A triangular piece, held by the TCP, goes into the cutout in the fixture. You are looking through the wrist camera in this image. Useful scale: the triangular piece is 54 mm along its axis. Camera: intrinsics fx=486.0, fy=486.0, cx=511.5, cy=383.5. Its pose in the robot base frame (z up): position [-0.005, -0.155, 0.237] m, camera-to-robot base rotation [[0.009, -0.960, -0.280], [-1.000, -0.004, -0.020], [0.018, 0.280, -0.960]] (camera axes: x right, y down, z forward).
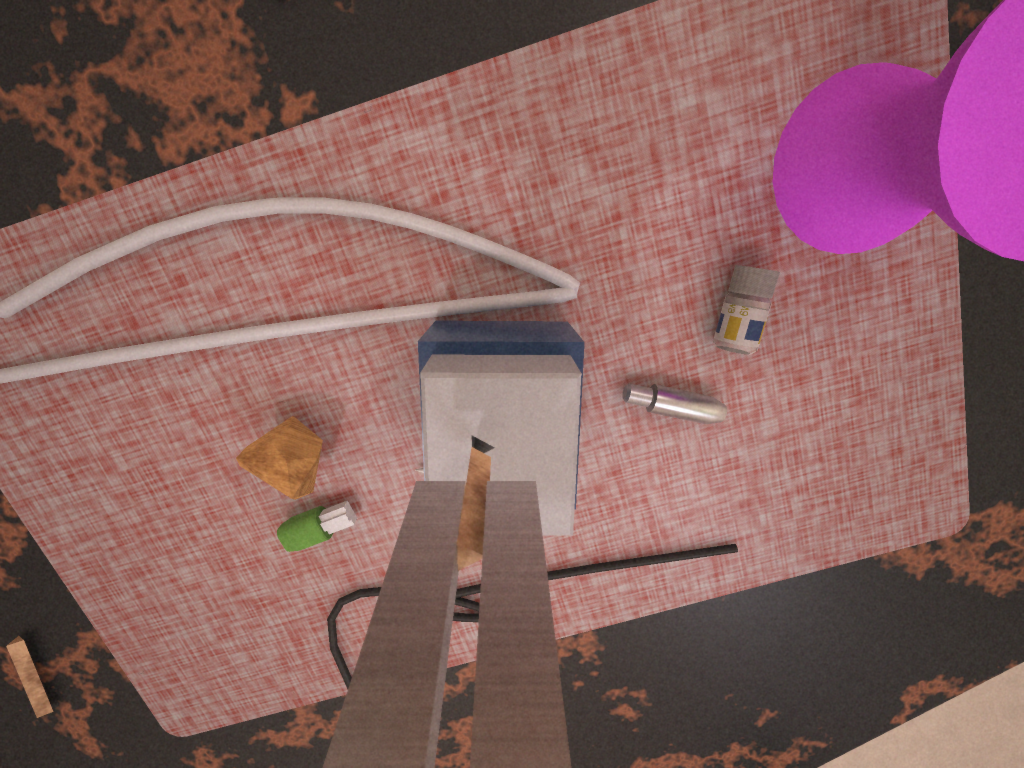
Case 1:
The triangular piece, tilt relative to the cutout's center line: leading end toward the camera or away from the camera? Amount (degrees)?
0°
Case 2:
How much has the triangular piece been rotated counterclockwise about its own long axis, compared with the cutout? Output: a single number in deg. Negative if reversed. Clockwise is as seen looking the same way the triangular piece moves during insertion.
0
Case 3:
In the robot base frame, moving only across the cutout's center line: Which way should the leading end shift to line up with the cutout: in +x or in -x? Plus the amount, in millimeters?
0 mm
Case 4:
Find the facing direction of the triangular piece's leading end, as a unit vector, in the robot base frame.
[0.00, 0.00, -1.00]
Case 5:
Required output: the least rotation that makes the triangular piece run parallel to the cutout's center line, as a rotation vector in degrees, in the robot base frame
[0, 0, 0]
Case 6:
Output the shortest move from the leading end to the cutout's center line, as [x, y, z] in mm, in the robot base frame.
[0.2, -0.1, 0.0]
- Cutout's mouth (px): (479, 447)
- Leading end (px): (478, 457)
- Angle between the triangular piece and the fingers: 3°
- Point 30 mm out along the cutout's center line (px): (474, 489)
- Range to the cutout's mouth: 17.1 cm
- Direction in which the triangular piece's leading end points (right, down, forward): [-0.02, -0.28, 0.96]
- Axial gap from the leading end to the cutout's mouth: 7 mm
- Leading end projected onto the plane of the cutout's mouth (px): (479, 448)
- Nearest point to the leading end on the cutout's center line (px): (478, 456)
